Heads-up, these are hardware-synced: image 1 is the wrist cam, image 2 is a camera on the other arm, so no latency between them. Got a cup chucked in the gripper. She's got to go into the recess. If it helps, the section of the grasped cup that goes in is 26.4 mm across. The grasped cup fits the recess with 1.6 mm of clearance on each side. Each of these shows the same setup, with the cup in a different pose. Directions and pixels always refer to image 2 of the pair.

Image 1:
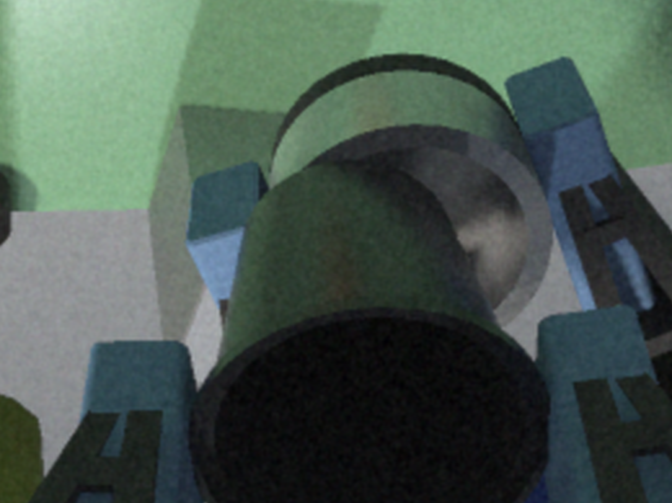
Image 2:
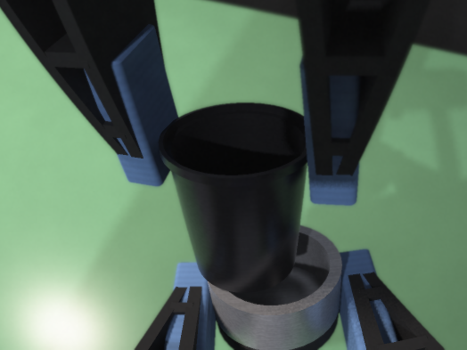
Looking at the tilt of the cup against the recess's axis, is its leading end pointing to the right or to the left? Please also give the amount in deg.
2 degrees left

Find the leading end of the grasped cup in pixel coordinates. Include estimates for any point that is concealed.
(246, 257)

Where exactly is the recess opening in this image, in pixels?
(273, 264)

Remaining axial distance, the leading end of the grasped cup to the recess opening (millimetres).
0.6 mm

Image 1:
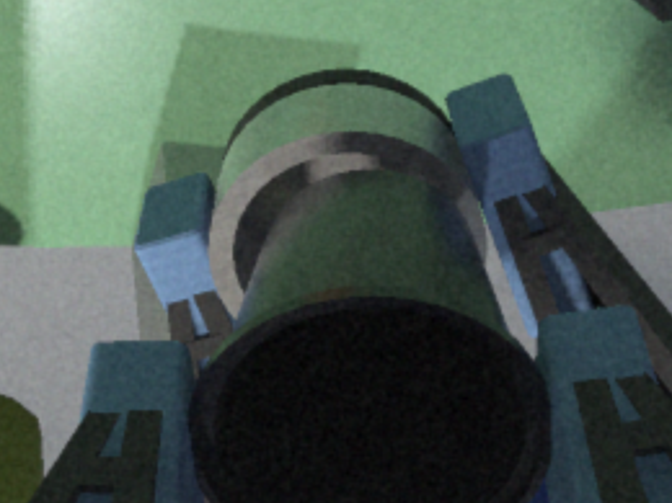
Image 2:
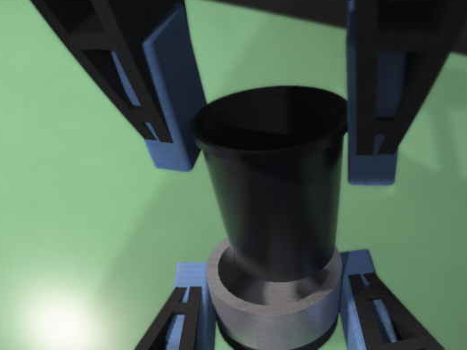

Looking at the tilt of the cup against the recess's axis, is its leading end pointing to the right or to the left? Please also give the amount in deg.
2 degrees right

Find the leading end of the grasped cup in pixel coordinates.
(284, 246)

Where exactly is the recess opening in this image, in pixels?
(273, 264)

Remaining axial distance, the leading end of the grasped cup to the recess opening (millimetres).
5.4 mm

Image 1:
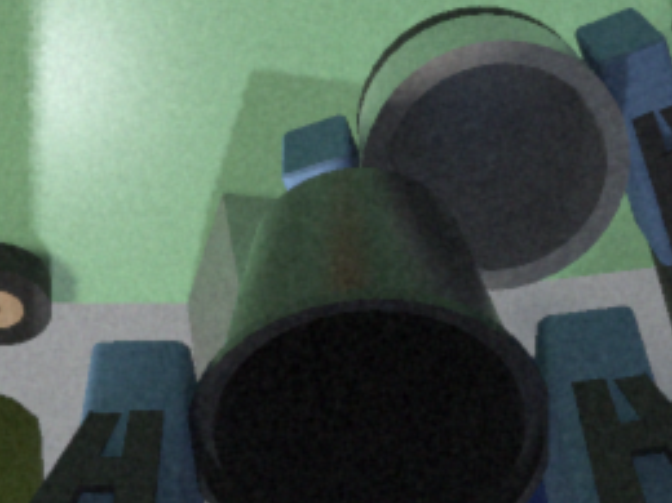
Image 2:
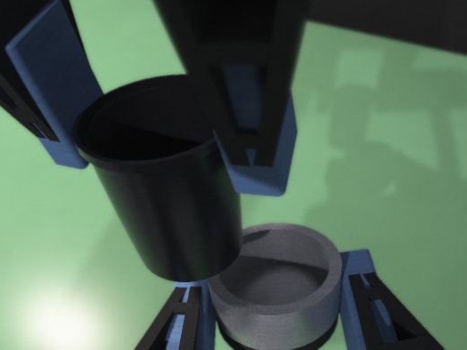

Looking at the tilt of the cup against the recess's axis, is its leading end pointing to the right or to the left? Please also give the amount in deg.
2 degrees right

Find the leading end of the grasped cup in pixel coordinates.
(190, 241)

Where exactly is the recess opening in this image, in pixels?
(273, 264)

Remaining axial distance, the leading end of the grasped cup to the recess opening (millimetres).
10.8 mm

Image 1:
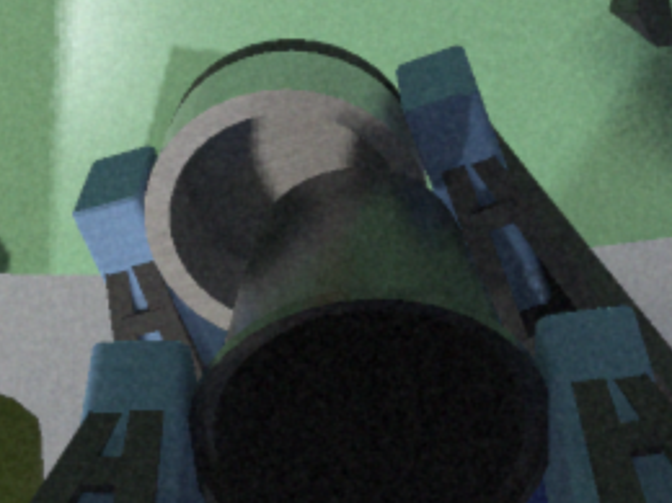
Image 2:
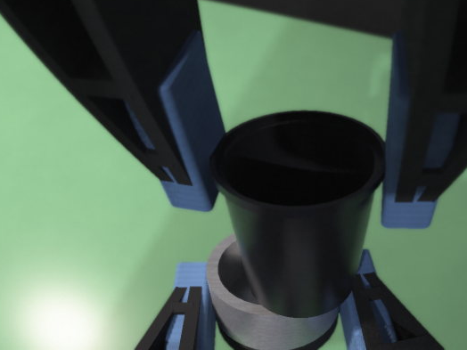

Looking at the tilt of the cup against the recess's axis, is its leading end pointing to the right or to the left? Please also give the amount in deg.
0 degrees

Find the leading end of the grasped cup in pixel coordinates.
(301, 276)

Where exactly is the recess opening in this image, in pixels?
(273, 264)

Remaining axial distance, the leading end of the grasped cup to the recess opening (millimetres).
1.8 mm

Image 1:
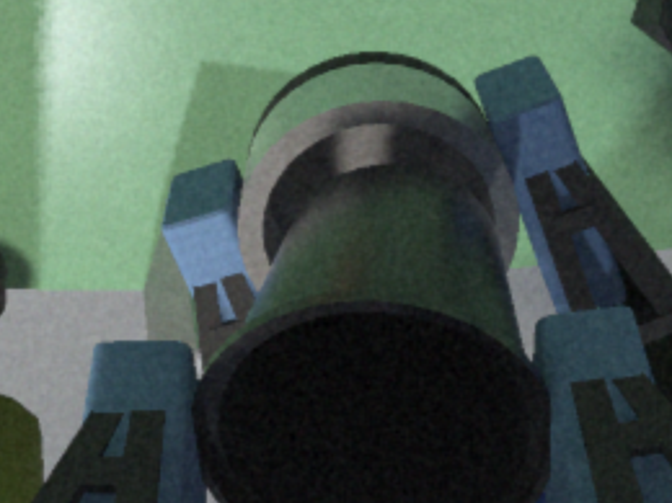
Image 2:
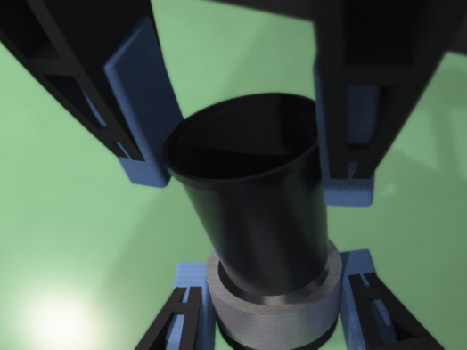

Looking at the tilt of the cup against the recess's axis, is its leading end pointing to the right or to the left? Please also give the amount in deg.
7 degrees right

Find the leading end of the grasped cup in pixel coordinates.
(276, 256)

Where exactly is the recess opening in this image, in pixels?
(273, 264)

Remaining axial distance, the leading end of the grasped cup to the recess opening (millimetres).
4.8 mm

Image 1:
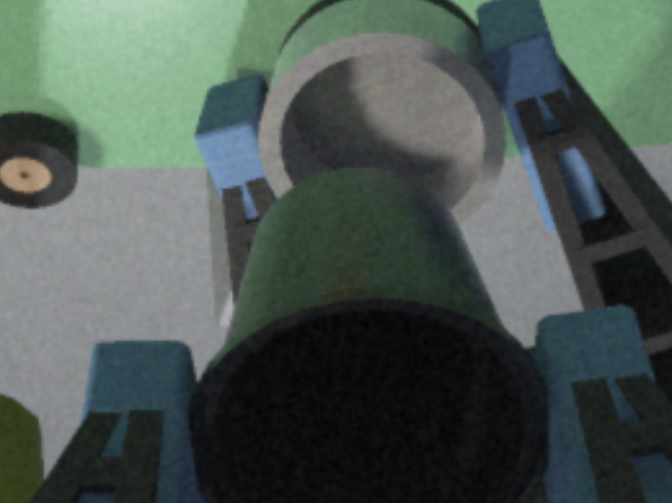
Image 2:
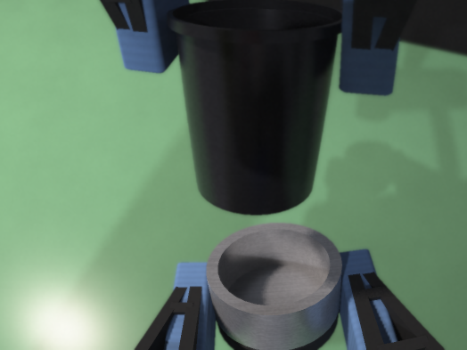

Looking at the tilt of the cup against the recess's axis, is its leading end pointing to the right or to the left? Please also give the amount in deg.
5 degrees left

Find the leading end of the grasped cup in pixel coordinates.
(255, 180)

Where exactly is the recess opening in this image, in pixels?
(273, 264)

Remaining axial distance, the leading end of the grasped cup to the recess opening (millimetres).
28.7 mm
